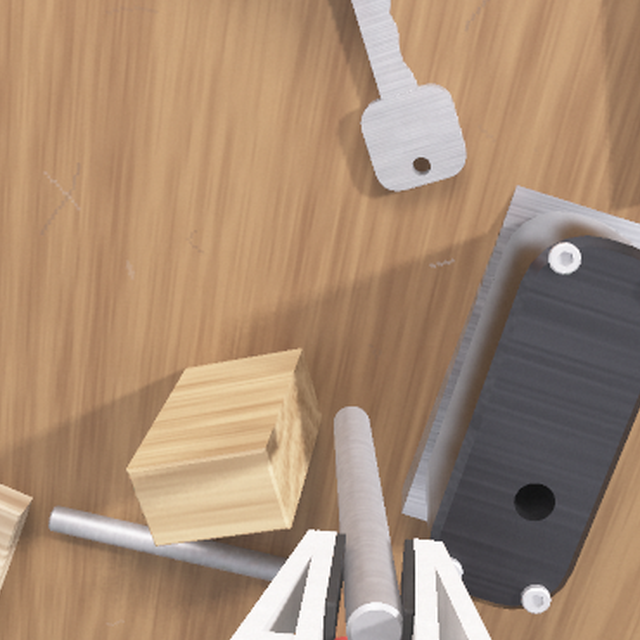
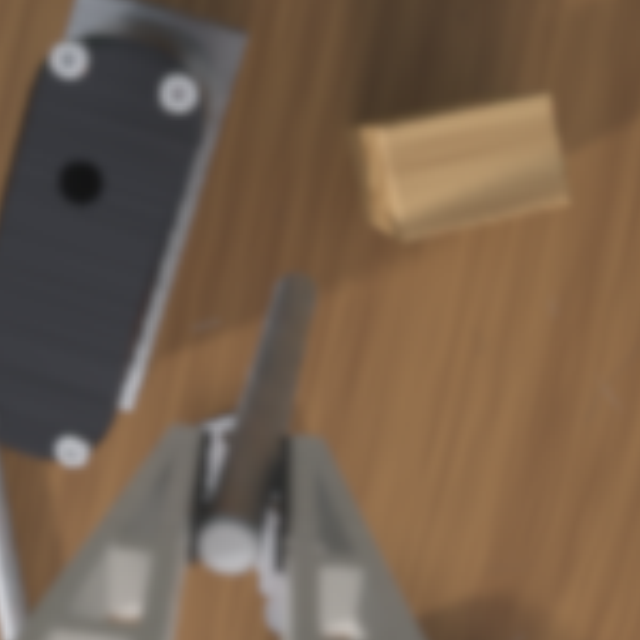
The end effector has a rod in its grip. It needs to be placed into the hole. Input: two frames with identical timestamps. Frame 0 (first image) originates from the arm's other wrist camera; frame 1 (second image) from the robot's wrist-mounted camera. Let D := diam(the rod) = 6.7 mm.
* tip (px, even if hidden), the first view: [351, 422]
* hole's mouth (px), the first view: [534, 502]
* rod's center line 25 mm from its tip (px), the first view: [357, 469]
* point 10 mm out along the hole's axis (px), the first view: [541, 524]
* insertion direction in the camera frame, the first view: [0.06, -0.25, 0.96]
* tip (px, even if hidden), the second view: [296, 290]
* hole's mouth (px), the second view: [80, 182]
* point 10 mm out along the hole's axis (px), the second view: [69, 197]
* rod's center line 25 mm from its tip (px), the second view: [281, 350]
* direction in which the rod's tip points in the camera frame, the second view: [0.16, -0.27, 0.95]
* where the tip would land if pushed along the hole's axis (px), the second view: [296, 284]
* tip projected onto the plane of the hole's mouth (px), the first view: [352, 416]
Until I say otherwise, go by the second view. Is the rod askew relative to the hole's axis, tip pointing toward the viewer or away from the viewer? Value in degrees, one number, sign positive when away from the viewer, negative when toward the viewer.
-3
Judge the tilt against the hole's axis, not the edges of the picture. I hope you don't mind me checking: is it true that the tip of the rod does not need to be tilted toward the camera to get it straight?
Yes
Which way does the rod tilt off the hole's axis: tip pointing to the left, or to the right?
right
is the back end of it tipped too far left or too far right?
left
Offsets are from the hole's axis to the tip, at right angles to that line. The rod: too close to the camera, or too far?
Too far
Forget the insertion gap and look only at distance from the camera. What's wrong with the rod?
Too far from the camera.
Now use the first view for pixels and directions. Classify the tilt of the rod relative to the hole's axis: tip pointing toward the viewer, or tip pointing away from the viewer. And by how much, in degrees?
away, 1°
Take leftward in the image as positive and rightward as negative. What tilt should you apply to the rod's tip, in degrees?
-6°
